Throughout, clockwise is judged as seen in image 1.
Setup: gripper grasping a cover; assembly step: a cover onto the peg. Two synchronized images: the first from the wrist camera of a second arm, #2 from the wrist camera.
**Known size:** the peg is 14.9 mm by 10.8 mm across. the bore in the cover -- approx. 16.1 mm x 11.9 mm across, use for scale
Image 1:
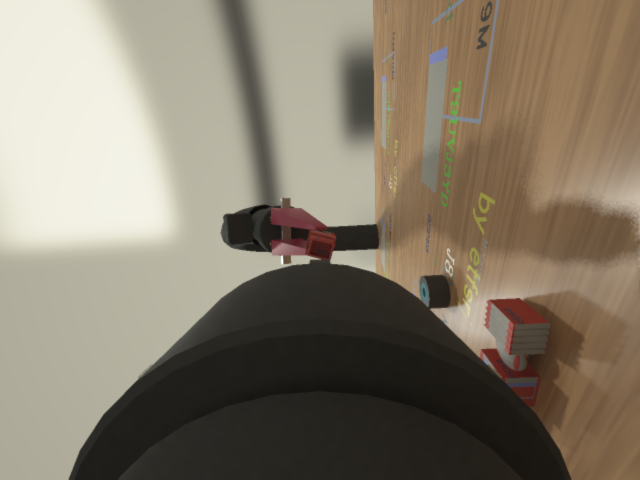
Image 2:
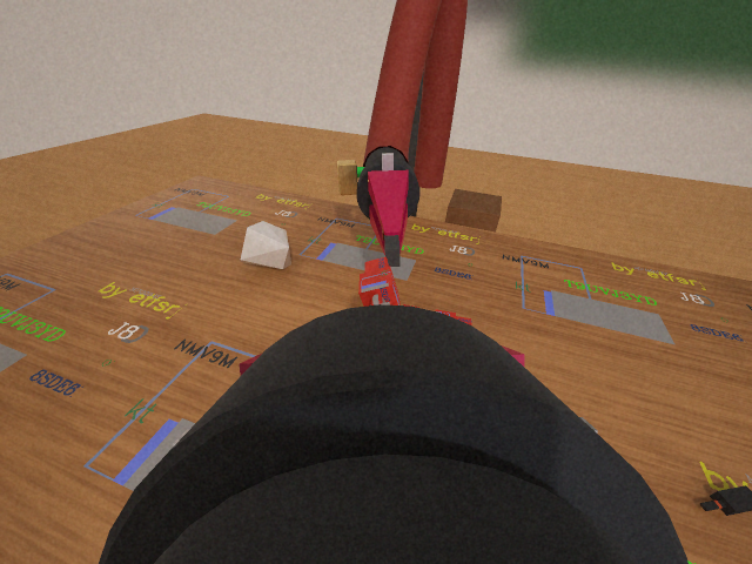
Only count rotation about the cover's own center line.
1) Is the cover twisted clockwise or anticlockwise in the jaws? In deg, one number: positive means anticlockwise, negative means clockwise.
-14

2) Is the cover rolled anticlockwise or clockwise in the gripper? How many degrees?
clockwise, 14°
